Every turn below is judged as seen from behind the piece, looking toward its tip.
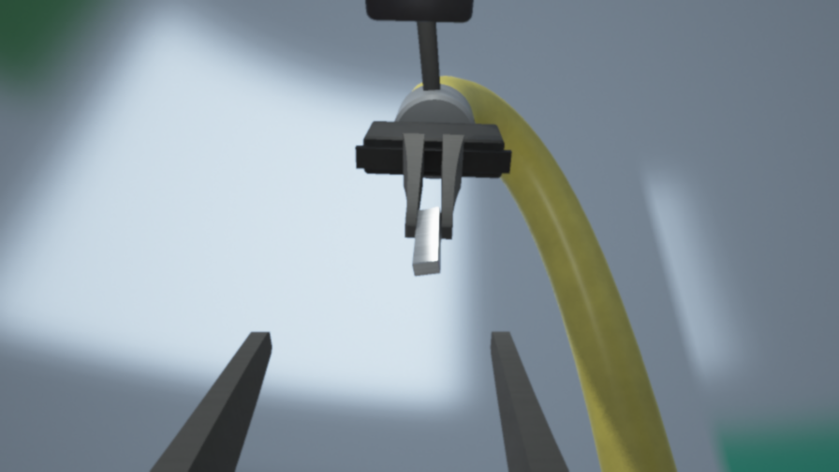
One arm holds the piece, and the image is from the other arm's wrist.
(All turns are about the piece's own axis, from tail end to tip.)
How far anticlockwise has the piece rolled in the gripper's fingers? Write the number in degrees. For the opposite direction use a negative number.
-11
